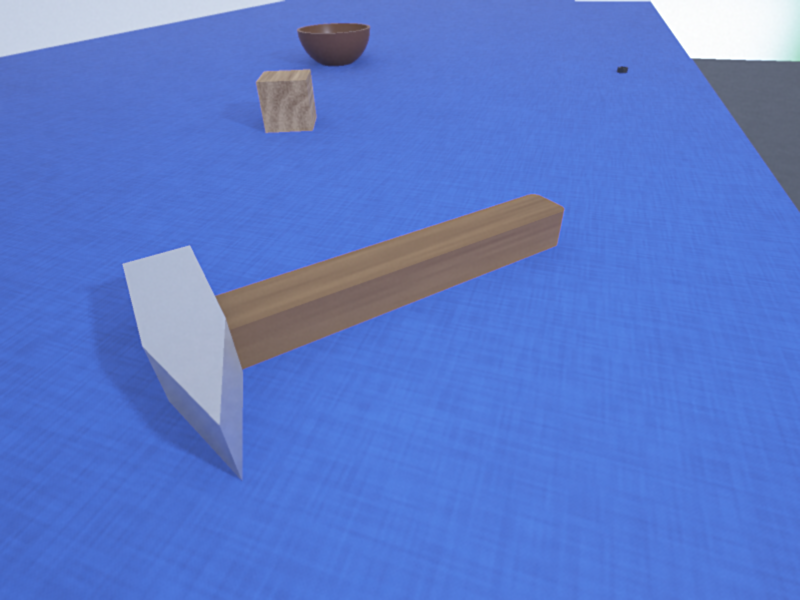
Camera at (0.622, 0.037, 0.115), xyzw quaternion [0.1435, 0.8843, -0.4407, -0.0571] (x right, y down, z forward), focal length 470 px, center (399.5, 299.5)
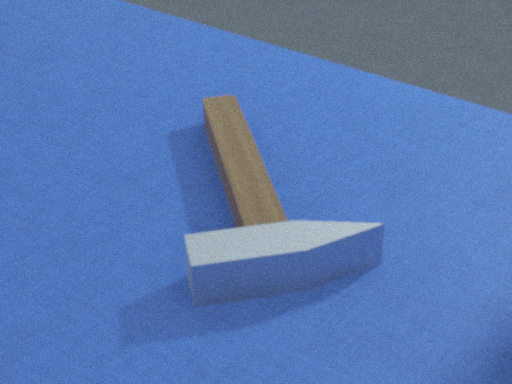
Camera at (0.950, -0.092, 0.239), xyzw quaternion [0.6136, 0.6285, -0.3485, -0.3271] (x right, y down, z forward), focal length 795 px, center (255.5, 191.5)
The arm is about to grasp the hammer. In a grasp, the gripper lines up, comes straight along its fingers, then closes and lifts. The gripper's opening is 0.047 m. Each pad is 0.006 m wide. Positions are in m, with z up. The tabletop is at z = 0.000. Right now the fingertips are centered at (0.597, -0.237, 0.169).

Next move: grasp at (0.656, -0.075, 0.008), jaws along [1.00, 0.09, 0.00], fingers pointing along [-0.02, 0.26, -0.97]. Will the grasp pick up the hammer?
Yes
